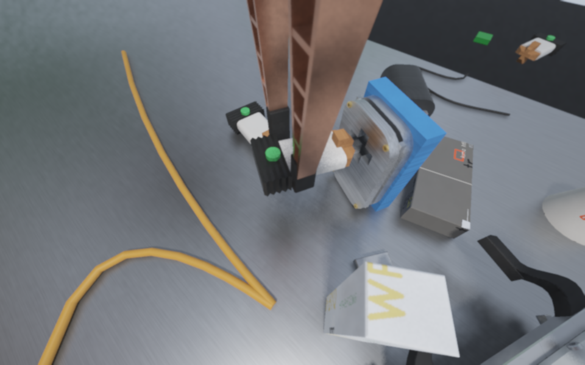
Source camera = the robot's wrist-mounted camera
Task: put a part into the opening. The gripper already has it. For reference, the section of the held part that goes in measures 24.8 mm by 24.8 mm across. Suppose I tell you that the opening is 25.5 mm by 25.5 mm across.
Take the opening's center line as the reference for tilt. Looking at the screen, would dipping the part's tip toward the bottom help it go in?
No
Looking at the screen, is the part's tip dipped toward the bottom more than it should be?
Yes
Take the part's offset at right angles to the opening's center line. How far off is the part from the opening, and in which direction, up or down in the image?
2.6 mm up
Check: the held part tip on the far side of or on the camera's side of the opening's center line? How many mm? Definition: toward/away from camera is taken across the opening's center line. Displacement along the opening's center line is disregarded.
0.6 mm to the far side
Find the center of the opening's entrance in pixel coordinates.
(359, 146)
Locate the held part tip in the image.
(349, 145)
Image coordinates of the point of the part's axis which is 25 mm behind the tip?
(313, 154)
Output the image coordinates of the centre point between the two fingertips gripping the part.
(290, 161)
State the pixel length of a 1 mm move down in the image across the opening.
1.5
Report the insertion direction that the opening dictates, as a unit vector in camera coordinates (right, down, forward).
[0.93, -0.31, 0.21]
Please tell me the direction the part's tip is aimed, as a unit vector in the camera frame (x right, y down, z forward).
[0.95, -0.24, 0.19]
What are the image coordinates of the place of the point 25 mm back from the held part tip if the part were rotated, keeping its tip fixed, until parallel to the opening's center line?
(314, 156)
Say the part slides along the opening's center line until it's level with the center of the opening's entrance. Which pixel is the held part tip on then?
(357, 143)
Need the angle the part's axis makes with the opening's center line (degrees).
4
